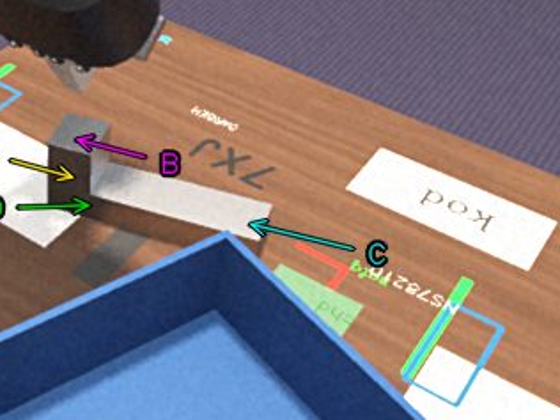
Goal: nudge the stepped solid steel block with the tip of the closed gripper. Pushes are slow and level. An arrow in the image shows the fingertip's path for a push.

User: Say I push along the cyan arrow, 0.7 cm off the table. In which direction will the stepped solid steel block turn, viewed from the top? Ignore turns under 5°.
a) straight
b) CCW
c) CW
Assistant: a
